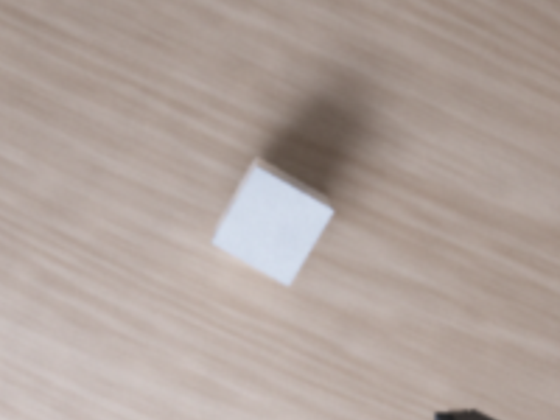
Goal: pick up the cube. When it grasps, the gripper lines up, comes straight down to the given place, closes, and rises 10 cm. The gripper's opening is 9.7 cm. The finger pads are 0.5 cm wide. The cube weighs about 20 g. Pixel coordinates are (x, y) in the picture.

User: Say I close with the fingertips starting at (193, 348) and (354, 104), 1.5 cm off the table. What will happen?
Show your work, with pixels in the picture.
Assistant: Way in: clear.
The fingers overlap it by 1.2 cm from their tips.
Width at the pads: 2.7 cm
Once gripped, the pads press on it head-on.
Weight: about 20 g
Center of mass: (271, 219), 0.2 cm horizontally from the middle of where it's gripped
The pads can hold that.
Answer: It's held firmly, and lifts cleanly.
